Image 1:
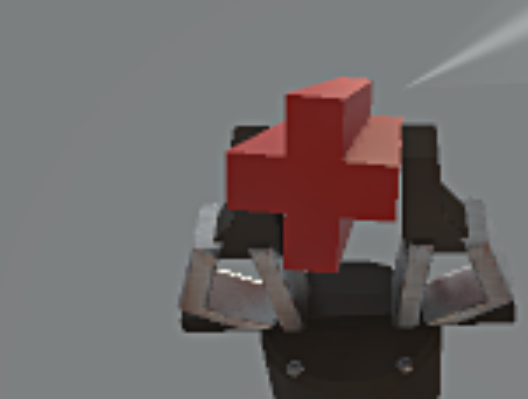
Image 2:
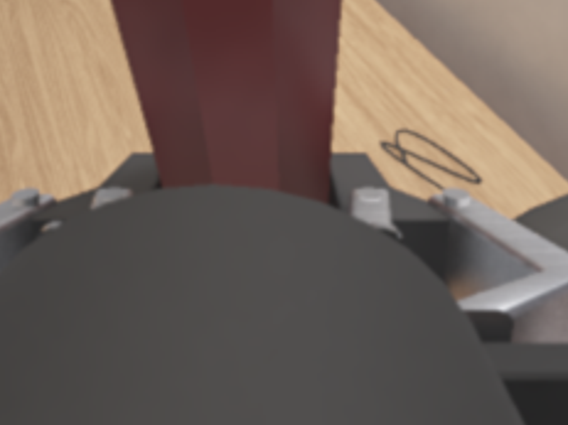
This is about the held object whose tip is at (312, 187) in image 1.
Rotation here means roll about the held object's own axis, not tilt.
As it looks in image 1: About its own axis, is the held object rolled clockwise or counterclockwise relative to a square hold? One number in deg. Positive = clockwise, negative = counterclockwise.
6

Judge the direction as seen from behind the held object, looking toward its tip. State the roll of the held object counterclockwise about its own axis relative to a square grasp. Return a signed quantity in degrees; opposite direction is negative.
6
